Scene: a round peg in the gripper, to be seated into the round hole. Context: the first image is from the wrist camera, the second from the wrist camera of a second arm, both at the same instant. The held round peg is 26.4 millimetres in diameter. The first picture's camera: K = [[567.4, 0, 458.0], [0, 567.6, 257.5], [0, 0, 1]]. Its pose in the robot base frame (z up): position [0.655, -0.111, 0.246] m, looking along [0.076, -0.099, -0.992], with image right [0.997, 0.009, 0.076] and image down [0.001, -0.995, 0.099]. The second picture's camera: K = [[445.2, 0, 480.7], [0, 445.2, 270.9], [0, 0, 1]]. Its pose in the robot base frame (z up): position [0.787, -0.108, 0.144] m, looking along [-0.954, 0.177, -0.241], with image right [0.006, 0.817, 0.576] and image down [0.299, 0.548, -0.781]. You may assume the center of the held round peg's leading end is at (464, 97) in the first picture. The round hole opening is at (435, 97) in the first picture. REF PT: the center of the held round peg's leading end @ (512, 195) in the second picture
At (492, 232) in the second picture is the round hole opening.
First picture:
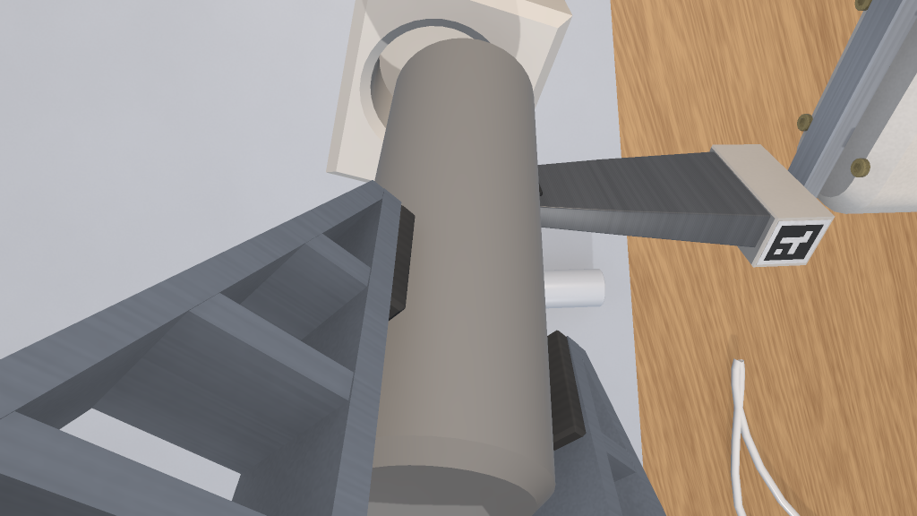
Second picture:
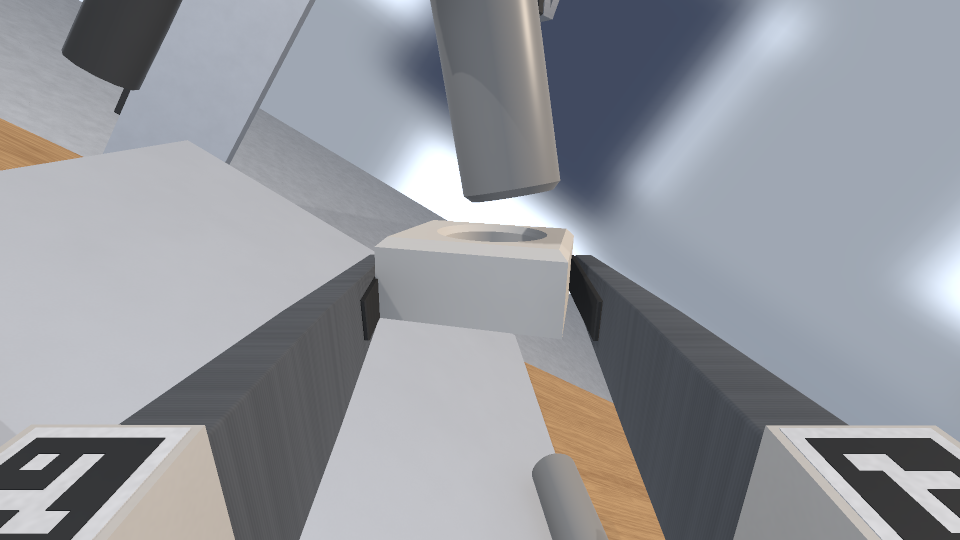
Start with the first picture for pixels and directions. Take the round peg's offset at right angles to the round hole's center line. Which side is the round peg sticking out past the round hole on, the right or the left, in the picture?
right

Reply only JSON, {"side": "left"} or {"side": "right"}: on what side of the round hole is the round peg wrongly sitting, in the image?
{"side": "right"}

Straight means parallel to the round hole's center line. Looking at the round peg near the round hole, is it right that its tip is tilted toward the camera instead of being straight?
Yes

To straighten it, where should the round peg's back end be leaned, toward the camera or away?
It should be leaned toward the camera.

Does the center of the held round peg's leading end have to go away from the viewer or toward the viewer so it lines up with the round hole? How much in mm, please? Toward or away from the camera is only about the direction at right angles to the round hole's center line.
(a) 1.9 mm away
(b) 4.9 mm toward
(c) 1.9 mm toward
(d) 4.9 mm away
d

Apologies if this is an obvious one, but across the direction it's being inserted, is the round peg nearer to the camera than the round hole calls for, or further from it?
nearer

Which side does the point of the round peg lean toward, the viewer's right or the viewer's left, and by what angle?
The viewer's right, 3°

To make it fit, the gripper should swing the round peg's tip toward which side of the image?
Left
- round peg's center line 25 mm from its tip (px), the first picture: (457, 186)
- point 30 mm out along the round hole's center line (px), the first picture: (429, 168)
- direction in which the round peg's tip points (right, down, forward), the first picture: [0.05, -0.77, 0.64]
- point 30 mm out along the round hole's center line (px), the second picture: (496, 123)
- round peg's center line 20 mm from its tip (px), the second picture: (501, 119)
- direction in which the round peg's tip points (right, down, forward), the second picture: [0.16, 0.97, 0.20]
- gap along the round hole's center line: 11.1 mm
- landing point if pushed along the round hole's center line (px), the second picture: (510, 235)
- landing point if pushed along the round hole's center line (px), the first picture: (463, 75)

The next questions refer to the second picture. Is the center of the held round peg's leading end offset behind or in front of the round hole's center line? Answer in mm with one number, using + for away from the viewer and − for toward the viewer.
-5.4

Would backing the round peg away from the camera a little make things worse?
No
